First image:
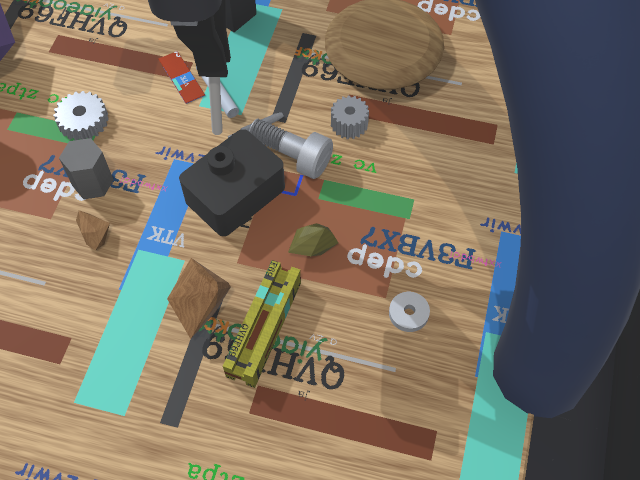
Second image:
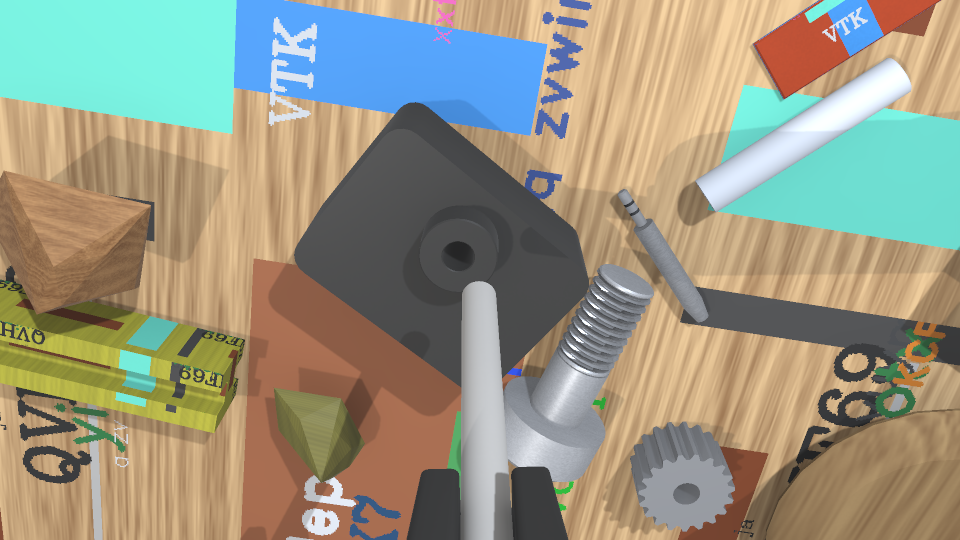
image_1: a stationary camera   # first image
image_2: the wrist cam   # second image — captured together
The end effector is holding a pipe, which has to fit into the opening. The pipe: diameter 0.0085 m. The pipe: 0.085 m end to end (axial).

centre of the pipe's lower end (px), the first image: (217, 130)
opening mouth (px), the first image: (220, 156)
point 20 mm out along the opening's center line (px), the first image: (217, 142)
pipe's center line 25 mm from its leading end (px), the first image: (216, 110)
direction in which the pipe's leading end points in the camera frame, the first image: [-0.07, 0.52, 0.85]
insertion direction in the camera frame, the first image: [0.00, 0.49, 0.87]
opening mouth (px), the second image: (458, 256)
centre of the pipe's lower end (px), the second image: (479, 296)
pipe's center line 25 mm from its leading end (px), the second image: (480, 351)
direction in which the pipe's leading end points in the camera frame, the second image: [-0.02, -0.47, 0.88]
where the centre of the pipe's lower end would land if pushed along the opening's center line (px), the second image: (481, 255)
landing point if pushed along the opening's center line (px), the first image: (220, 150)
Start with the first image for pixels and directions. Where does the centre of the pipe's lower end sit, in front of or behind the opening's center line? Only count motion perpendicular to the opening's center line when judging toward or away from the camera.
behind
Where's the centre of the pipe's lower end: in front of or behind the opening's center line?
behind
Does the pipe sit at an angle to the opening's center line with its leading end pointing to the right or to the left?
left
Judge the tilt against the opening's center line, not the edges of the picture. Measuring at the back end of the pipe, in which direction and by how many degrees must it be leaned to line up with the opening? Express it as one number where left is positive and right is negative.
+4°
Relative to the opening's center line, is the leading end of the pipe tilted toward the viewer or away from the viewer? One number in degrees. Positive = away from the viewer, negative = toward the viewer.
-1
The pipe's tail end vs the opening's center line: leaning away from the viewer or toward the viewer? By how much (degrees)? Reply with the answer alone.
1° away
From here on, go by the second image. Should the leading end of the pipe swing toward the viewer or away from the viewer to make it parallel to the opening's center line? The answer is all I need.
away
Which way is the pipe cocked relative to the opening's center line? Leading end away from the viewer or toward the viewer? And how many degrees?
4° toward
